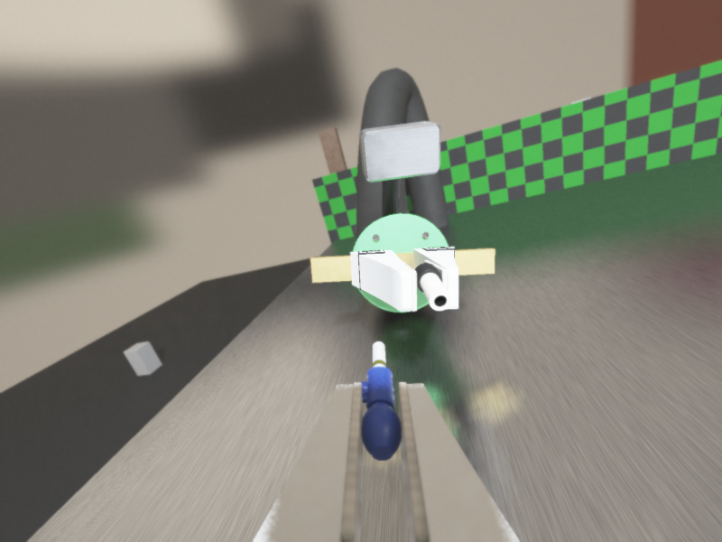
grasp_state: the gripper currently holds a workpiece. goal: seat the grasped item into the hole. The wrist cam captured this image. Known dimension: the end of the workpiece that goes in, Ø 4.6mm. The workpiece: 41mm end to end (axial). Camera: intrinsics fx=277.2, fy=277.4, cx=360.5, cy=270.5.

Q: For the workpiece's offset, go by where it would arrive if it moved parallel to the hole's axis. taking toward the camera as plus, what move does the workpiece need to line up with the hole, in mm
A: +11.8 mm
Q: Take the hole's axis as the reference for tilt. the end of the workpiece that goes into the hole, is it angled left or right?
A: right
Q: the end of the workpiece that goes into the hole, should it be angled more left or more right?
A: left
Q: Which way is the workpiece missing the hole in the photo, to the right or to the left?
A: It's missing it to the left.
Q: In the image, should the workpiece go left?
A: No
